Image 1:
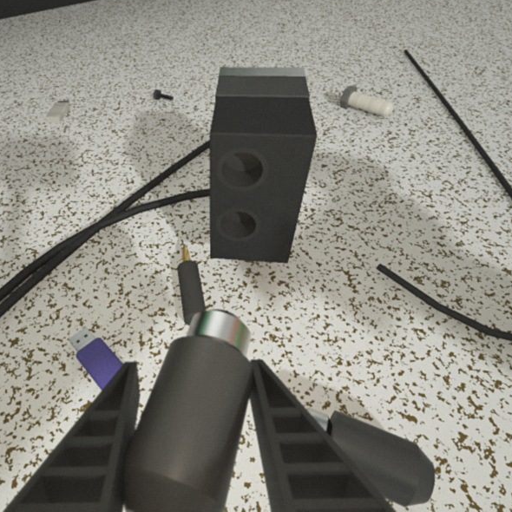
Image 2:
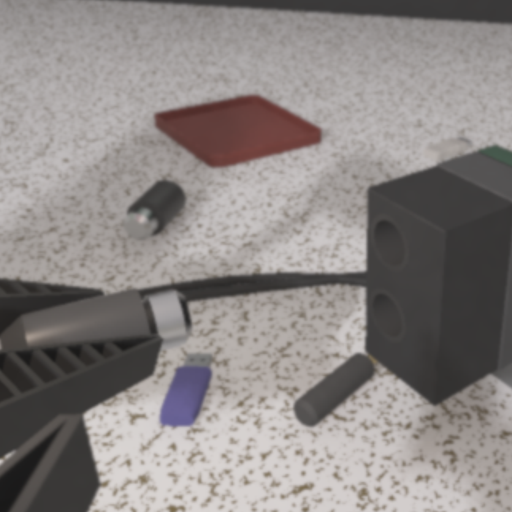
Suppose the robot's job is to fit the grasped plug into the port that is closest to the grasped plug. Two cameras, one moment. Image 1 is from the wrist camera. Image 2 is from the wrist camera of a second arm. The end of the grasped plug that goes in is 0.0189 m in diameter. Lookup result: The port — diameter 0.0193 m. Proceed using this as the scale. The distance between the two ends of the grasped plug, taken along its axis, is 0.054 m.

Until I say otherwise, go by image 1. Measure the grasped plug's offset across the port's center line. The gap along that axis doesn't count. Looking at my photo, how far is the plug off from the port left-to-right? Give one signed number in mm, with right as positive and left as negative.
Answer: -3.5 mm
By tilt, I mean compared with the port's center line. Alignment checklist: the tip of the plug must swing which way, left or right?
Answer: left
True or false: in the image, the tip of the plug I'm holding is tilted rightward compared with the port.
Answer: True
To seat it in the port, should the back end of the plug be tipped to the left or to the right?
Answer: right
